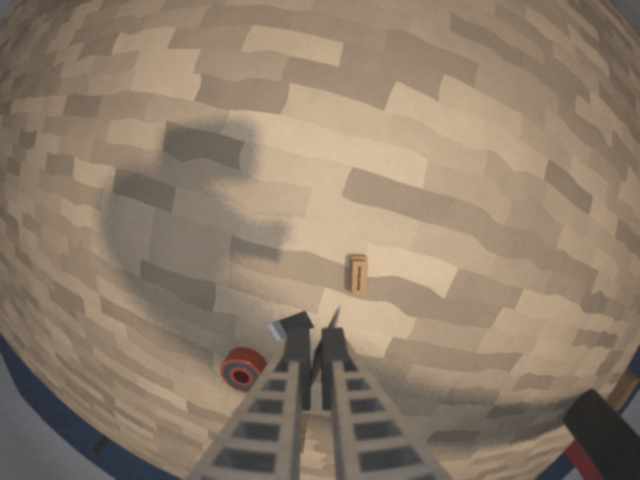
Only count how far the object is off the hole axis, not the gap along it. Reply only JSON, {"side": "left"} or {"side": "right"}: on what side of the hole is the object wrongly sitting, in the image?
{"side": "left"}
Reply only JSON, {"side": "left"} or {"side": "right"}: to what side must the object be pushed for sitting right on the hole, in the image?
{"side": "right"}
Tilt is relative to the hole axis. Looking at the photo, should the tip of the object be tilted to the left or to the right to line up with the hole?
To the left.
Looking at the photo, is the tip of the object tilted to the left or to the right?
To the right.
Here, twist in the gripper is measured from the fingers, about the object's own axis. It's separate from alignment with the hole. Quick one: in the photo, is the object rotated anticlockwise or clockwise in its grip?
It's rotated clockwise in its grip.
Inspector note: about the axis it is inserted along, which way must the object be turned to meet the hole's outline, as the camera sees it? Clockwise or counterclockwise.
counterclockwise
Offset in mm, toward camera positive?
9 mm
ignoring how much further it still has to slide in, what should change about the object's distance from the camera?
make it farther
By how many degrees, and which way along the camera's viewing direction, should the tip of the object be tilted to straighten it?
5° toward the camera
